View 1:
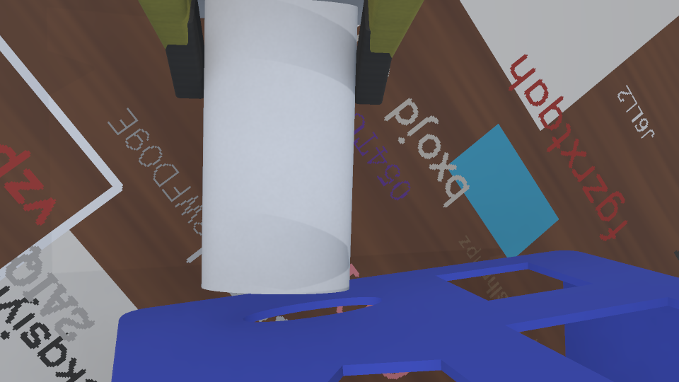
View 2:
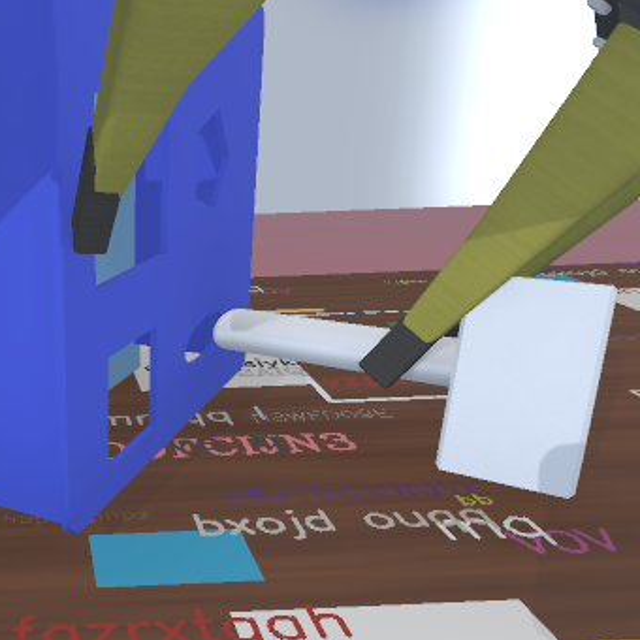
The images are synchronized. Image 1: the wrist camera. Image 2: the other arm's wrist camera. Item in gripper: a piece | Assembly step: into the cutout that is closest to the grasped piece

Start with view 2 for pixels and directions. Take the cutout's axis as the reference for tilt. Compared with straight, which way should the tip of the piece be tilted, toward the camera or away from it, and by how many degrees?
Toward the camera, 6°

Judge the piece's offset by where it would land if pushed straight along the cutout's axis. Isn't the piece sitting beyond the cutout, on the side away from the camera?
Yes

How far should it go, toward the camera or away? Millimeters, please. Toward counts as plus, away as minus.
+7.9 mm

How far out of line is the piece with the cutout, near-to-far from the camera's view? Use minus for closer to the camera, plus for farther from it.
+7.9 mm

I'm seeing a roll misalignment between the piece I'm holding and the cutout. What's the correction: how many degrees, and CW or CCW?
12° CCW

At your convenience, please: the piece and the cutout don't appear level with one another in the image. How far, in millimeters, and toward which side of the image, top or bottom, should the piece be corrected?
Toward the bottom, 3.6 mm

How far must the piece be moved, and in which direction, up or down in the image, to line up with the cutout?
3.6 mm down

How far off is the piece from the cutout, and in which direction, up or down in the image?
3.6 mm up
